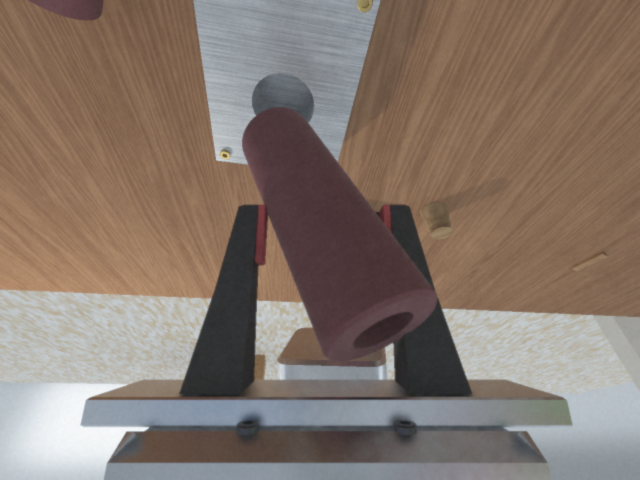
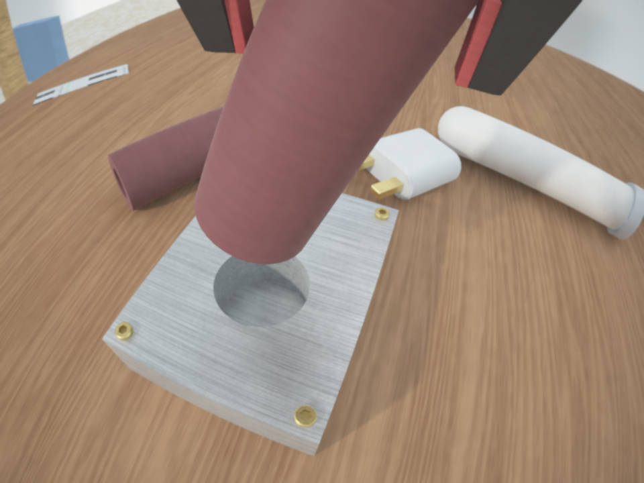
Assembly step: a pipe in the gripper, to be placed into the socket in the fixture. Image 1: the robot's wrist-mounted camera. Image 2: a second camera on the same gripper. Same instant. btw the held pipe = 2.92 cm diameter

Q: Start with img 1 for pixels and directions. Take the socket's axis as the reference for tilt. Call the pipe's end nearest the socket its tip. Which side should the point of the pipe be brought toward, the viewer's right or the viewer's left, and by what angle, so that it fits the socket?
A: The viewer's right, 20°
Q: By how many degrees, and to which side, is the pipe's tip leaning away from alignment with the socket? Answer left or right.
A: 20 degrees, left
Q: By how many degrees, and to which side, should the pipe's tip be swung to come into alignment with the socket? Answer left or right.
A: 20 degrees, right
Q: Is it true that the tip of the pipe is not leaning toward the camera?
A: Yes
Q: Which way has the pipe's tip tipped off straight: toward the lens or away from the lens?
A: Away from the lens, by 8°.
